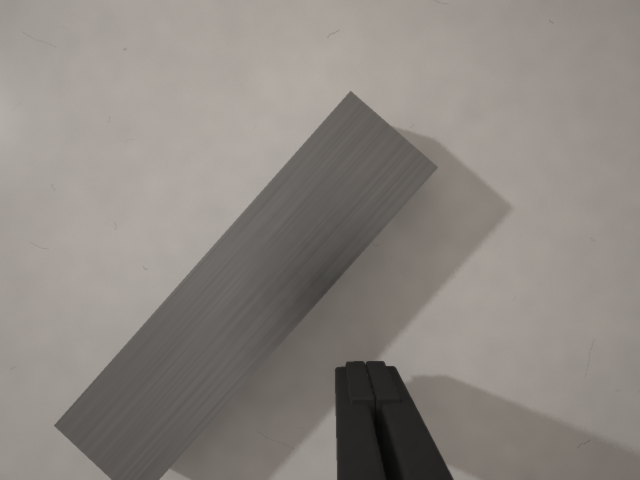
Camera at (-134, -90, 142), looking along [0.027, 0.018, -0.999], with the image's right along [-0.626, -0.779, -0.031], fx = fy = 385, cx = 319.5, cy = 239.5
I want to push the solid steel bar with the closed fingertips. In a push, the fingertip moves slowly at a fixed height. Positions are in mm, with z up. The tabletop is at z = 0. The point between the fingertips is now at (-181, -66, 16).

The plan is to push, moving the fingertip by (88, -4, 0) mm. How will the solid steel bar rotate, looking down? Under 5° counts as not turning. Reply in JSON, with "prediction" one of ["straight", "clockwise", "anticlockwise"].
{"prediction": "anticlockwise"}

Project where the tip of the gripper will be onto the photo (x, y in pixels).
(208, 183)
